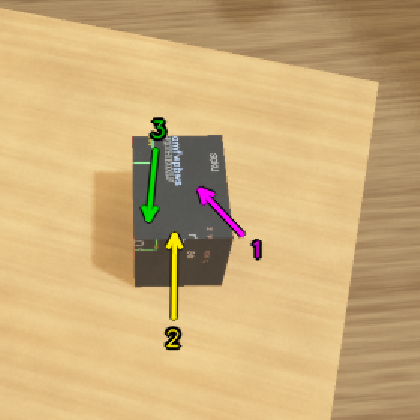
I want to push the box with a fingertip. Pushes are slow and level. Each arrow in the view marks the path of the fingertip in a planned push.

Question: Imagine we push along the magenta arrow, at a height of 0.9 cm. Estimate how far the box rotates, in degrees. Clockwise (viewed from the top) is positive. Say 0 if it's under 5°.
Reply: -23
